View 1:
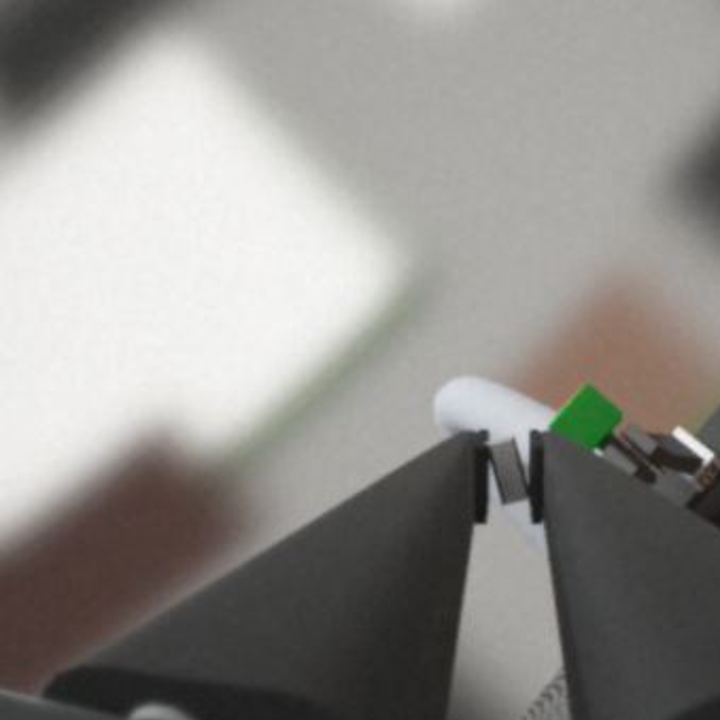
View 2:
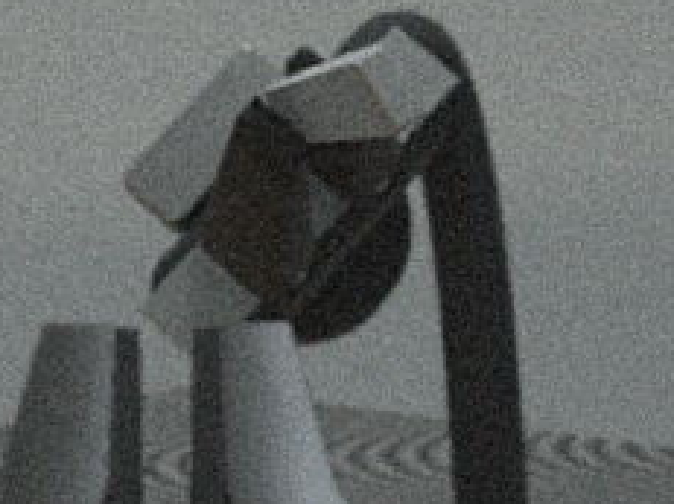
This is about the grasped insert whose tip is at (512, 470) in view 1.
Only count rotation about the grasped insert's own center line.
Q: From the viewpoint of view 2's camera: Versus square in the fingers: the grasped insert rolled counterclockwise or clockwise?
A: Clockwise
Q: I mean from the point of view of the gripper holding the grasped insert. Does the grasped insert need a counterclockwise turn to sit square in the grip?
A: No
